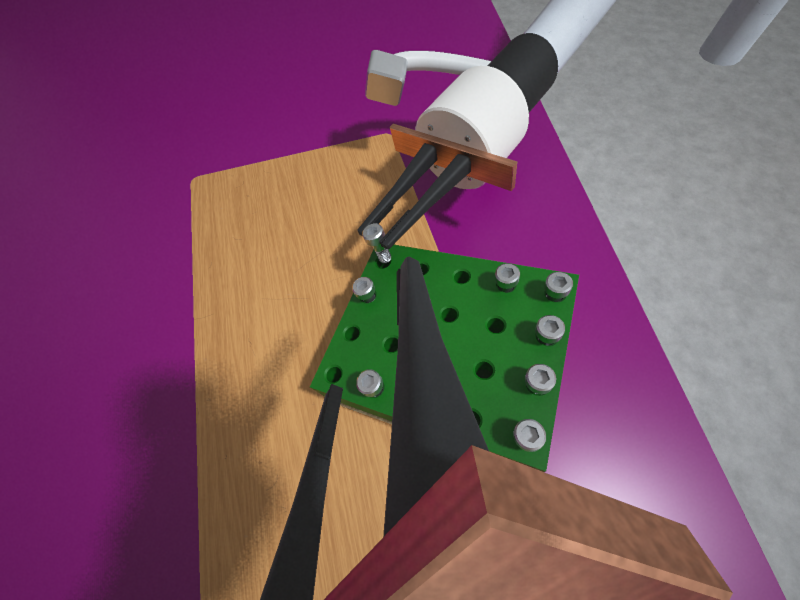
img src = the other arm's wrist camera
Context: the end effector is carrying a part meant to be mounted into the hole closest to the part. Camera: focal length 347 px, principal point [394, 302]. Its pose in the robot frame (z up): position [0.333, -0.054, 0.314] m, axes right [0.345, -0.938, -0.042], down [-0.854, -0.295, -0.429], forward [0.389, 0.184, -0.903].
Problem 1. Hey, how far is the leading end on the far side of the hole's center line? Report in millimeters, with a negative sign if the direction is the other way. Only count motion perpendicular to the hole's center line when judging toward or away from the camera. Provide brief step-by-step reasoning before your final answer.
Leading end at [385, 258], hole at [382, 261]
Gap along the axis ≈ 0.5 mm
Pushed straight in, it lands at [385, 258]
Its miss has a component of 1.9 px further from the camera
Scale that way ≈ 1.0 px/mm
Offset = 1.9 / 1.0 = 1.9 mm
Answer: 1.9
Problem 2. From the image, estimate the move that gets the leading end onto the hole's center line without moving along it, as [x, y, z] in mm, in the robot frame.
[-3.4, 1.0, -0.2]
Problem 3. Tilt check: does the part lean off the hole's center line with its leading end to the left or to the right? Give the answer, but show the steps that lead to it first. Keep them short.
Leading end at [385, 258]
30 mm back along its center line: [372, 232]
If it were straight, that would be at [375, 233]
The difference has a component of 2.1 px to the left
At about 1.4 px/mm, that's 2.1 / 1.4 = 1.5 mm
Its back end leans asin(1.5 / 30) = 3° that way, so its leading end points to the right
Answer: right
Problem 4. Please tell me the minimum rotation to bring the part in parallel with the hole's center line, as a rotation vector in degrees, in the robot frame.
[4, -1, 0]
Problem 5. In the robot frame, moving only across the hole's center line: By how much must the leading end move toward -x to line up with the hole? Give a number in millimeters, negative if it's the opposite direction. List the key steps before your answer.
Move to the right ≈ -3.0 mm, along [0.64, -0.75, 0.15]
Move further from the camera ≈ -1.9 mm, along [0.77, 0.63, -0.12]
x: -3.0 × 0.64 + -1.9 × 0.77 = -3.4 mm
Answer: 3.4
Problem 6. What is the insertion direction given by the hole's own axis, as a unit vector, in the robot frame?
[0.00, -0.19, -0.98]
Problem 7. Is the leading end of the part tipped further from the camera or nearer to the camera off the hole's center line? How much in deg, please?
nearer, 3°
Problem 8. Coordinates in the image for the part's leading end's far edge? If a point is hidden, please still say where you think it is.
[383, 253]
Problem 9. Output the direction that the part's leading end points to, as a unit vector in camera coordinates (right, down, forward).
[0.28, 0.50, 0.82]
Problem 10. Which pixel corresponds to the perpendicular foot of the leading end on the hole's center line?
[382, 261]
